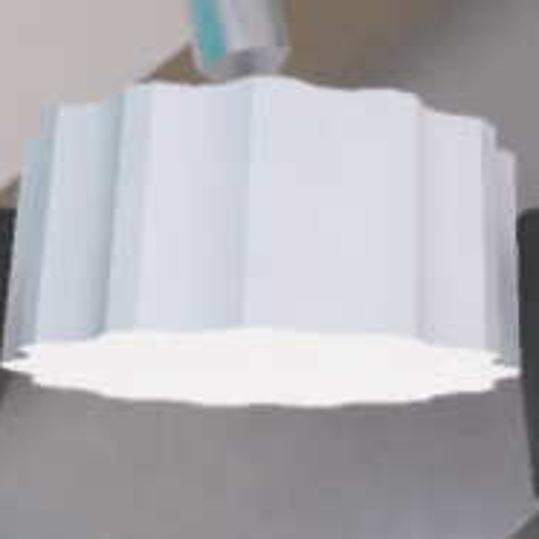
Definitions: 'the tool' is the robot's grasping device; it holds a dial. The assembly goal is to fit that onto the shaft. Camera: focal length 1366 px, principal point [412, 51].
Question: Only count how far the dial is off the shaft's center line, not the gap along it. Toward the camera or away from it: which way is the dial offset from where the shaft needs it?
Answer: Toward

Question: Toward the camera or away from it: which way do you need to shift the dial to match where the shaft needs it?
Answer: Away

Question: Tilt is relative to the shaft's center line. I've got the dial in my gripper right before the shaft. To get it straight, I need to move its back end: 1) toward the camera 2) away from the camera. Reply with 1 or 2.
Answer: 2

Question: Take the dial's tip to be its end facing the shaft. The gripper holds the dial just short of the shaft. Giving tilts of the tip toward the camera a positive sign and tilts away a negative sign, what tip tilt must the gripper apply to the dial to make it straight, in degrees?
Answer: +8°

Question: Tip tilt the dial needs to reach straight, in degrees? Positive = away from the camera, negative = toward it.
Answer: -8°

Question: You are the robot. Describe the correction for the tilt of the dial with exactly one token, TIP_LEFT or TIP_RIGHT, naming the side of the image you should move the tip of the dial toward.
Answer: TIP_LEFT

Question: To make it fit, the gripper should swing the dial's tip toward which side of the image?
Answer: Left

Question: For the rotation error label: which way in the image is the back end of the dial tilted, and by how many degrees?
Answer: Left, 15°
